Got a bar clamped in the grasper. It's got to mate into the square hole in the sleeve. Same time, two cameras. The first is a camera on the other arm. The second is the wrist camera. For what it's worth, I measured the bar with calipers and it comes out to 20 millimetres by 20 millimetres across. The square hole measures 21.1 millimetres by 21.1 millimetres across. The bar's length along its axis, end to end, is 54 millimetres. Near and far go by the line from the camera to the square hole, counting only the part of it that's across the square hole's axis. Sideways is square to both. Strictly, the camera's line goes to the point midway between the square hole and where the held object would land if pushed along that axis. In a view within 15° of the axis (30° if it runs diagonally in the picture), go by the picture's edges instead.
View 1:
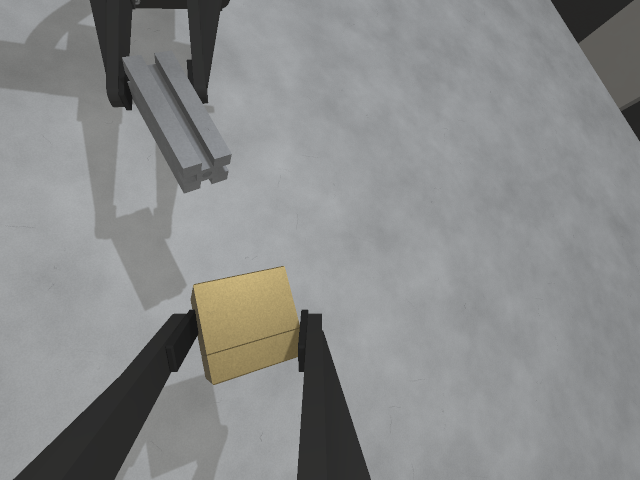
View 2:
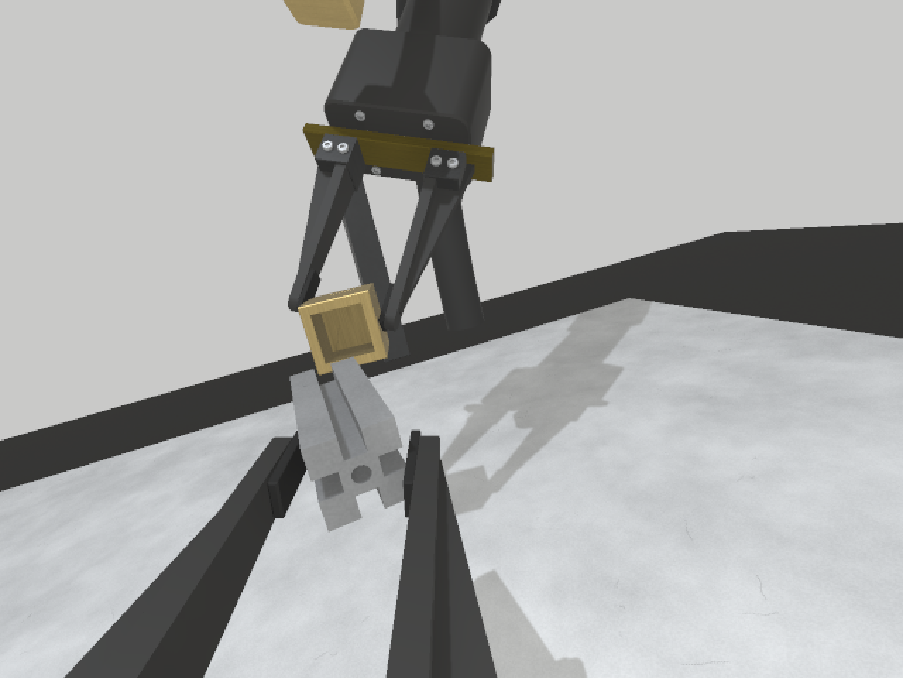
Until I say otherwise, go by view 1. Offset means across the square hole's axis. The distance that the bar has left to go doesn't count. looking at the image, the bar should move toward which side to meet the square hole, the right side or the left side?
the right side

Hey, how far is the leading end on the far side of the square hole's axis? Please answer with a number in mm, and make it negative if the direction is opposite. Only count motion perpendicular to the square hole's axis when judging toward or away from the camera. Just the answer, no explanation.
9.8

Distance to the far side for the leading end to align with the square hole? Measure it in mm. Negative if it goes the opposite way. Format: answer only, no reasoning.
-9.8

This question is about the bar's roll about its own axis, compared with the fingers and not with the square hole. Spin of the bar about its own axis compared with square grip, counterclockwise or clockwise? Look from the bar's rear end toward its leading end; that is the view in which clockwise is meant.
counterclockwise

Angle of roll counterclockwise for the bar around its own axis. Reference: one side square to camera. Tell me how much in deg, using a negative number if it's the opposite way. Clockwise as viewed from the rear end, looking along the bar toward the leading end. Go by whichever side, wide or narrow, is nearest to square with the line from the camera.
17

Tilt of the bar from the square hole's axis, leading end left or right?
right

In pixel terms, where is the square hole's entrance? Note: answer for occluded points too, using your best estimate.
[234, 282]

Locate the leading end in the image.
[207, 174]

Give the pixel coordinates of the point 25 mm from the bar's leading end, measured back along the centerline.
[180, 126]

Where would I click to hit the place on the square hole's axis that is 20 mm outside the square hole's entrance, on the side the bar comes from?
[223, 230]

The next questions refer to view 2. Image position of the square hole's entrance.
[343, 333]

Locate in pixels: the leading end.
[331, 395]

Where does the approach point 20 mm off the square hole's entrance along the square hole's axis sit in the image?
[336, 344]

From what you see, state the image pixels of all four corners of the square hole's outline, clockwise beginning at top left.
[310, 315], [361, 302], [374, 351], [325, 363]

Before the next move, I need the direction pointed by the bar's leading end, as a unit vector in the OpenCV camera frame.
[-0.35, -0.20, 0.91]

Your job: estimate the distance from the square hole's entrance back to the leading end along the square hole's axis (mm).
48.4

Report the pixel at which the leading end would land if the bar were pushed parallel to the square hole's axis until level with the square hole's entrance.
[348, 356]

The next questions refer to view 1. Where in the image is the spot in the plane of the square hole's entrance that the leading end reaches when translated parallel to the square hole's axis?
[232, 287]

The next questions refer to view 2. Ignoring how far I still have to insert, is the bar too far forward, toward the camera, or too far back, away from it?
It's too far back.

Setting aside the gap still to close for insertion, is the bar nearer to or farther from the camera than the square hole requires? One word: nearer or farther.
farther

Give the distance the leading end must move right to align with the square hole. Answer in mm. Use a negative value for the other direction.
-6.4

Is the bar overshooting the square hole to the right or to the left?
right
